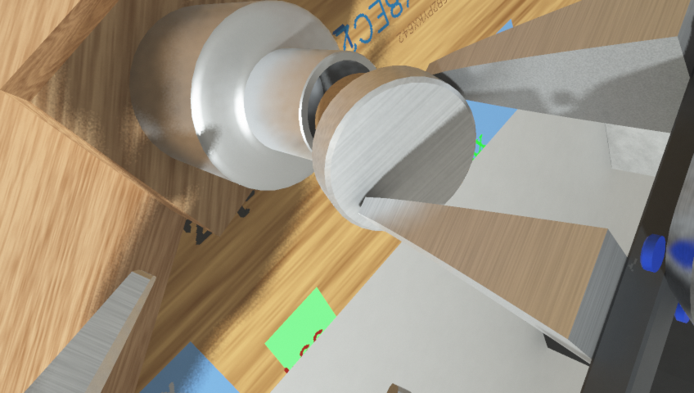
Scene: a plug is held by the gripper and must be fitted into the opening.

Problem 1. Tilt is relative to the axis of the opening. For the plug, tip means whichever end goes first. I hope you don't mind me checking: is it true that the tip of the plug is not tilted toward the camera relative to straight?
Yes

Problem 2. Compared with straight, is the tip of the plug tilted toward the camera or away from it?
The tip is tilted 16° away from the camera.

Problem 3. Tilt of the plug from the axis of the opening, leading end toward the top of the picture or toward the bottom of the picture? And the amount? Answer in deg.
16° up

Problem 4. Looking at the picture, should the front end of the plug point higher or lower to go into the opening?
lower

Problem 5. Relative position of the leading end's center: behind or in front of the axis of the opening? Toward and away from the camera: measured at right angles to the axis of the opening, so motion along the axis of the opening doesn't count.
in front

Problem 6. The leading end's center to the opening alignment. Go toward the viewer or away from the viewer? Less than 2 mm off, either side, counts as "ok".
away

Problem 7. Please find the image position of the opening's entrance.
(346, 110)

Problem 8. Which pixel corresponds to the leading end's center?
(357, 116)

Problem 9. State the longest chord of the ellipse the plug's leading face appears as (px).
90

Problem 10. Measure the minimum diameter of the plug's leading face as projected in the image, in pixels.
76

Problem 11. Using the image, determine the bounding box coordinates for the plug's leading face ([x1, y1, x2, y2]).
[315, 73, 397, 157]

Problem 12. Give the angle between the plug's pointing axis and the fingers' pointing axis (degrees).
26

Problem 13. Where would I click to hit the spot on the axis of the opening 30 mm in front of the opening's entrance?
(427, 123)

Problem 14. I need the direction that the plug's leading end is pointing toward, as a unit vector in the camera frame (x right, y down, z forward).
[-0.37, -0.45, 0.81]

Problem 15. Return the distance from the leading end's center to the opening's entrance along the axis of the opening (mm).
8.8

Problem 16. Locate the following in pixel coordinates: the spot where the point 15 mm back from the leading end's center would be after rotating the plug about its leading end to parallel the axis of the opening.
(398, 123)
